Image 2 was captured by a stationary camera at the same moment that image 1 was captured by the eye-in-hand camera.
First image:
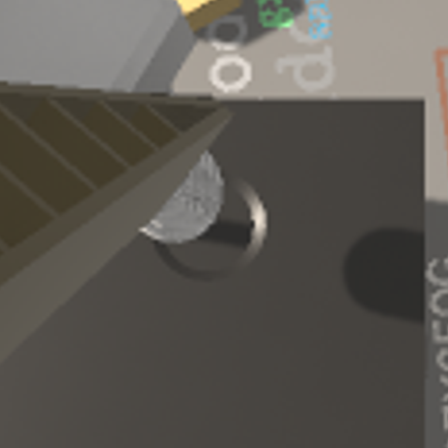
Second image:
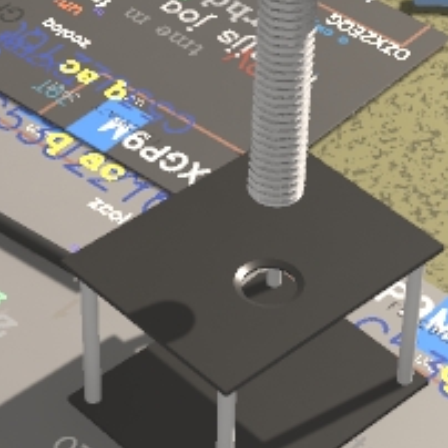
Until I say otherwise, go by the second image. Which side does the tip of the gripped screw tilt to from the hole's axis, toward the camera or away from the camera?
Toward
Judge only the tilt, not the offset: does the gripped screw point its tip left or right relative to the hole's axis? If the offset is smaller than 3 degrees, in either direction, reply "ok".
ok
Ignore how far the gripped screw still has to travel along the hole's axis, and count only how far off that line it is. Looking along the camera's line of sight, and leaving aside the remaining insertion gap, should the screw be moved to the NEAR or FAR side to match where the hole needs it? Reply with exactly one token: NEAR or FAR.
NEAR
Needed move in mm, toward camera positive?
3.6 mm
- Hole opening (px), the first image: (207, 224)
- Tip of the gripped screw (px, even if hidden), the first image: (174, 194)
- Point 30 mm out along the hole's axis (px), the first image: (194, 184)
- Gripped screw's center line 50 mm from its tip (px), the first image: (118, 115)
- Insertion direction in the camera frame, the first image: [0.07, 0.24, 0.97]
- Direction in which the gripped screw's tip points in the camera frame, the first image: [0.12, 0.22, 0.97]
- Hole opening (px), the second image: (269, 282)
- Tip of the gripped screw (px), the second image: (275, 190)
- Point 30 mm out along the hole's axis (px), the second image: (272, 204)
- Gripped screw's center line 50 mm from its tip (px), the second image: (285, 41)
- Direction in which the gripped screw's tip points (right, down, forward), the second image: [-0.08, 0.81, 0.59]
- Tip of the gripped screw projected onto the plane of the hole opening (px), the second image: (272, 274)
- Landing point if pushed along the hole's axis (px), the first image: (190, 235)
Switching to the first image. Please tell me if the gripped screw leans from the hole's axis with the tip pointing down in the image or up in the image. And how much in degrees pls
Up, 2 degrees
